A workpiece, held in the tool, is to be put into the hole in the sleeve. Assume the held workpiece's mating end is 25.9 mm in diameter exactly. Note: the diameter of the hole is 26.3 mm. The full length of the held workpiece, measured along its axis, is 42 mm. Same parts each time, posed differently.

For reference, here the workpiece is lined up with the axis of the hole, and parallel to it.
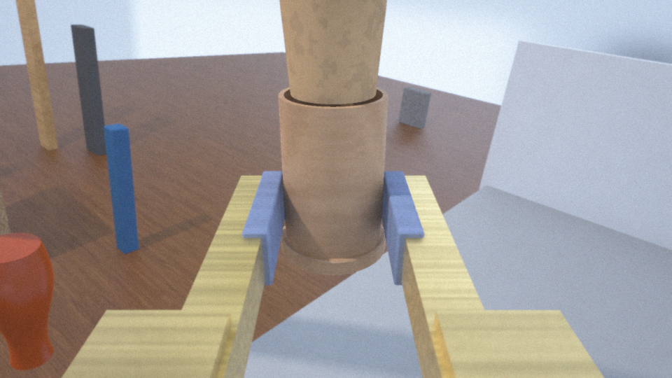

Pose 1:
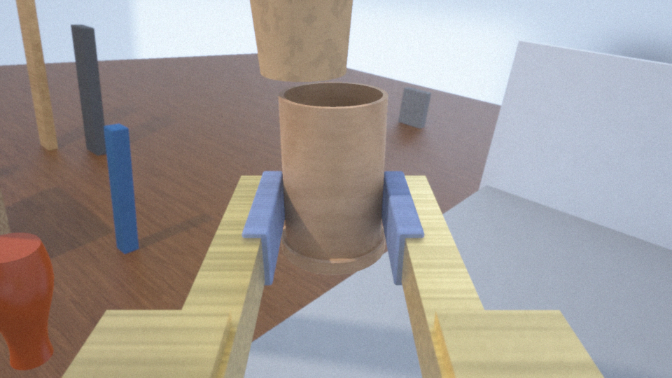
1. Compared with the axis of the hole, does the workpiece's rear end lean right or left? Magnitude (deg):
0°
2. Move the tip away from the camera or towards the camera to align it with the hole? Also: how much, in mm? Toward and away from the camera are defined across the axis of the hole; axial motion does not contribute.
2.5 mm towards
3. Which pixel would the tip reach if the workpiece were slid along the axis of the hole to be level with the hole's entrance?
[304, 91]

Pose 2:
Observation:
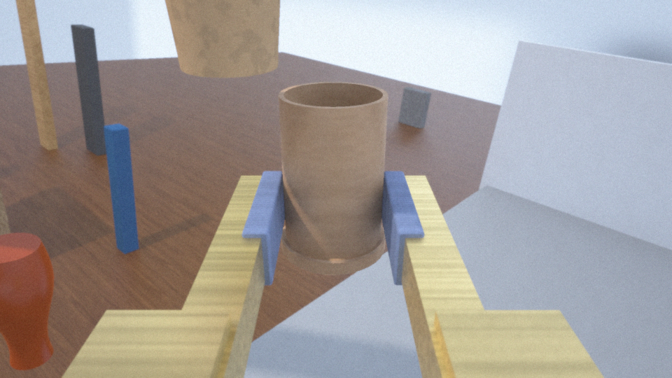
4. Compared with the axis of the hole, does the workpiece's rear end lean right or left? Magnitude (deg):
1° right
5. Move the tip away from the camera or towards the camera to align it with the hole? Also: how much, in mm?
6.8 mm away
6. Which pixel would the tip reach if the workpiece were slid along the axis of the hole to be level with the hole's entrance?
[233, 103]

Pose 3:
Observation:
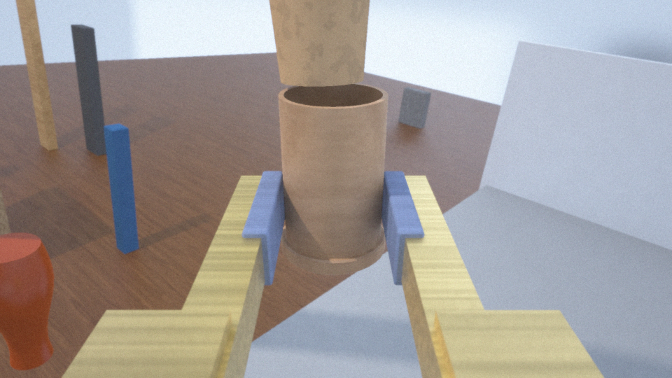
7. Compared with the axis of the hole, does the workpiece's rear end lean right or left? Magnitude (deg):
1° left
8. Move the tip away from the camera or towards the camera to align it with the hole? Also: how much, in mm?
4.9 mm towards
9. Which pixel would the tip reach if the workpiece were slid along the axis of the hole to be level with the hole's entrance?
[322, 89]

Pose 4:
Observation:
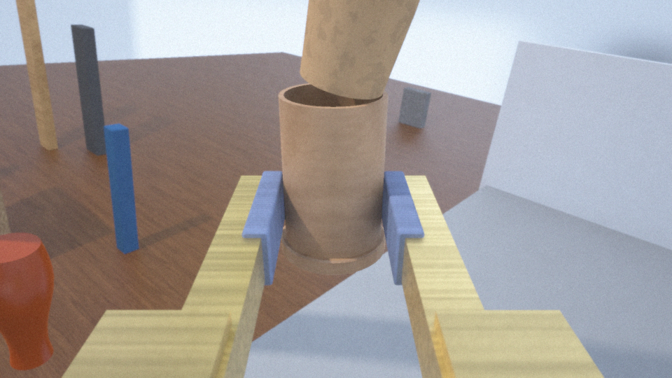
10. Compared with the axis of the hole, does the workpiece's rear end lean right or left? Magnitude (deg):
14° right
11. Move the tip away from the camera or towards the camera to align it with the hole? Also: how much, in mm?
0.9 mm towards
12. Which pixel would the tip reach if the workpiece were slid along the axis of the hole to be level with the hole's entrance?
[341, 92]

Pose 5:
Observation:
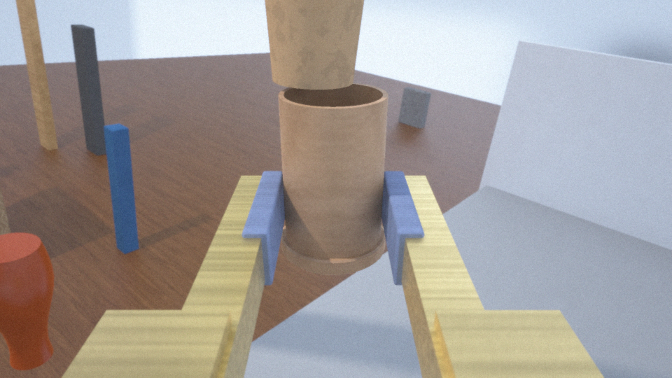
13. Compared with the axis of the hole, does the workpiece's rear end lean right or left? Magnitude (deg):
2° right
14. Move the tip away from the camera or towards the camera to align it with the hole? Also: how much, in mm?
8.7 mm towards
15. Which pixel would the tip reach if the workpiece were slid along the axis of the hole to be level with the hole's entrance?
[313, 86]
